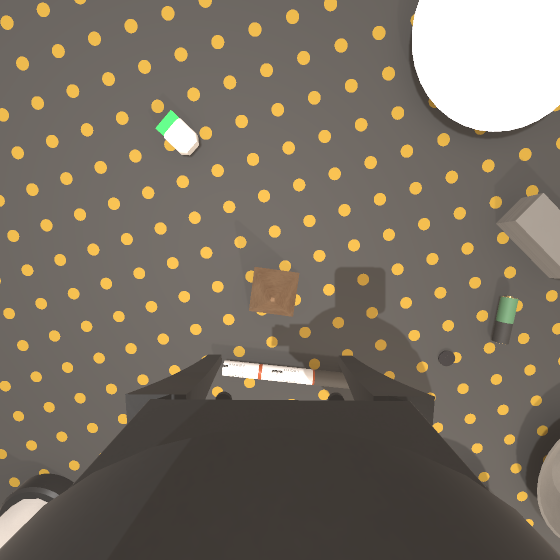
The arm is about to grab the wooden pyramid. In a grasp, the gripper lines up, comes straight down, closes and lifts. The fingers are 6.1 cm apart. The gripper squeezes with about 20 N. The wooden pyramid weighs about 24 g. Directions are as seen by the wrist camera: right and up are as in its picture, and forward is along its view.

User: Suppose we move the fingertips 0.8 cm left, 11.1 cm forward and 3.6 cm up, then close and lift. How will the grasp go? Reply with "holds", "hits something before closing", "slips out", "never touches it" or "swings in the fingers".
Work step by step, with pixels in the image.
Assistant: Open fingertips: (240, 284) and (303, 285)
Their height above the table: 2.9 cm
Way in: clear.
The fingers overlap it by 0.3 cm from their tips.
They meet a corner or a slope.
That's too steep for friction to hold.
Answer: slips out
